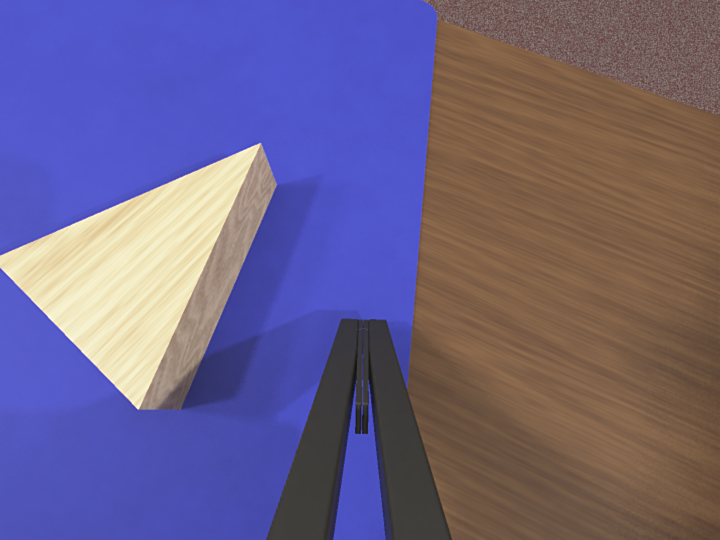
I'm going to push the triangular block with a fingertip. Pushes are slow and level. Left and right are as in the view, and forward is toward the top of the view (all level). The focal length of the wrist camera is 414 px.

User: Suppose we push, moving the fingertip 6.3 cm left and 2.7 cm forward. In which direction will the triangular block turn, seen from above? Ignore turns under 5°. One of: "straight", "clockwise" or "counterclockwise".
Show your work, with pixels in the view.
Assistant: The push goes from (363, 332) to (198, 260).
In the view, it goes mostly left.
The center of mass is at (155, 274). Projected to the push's height, it's at (163, 279).
The push's line passes above the center of mass.
Pushing left, above the center of mass, turns it counterclockwise.
Answer: counterclockwise
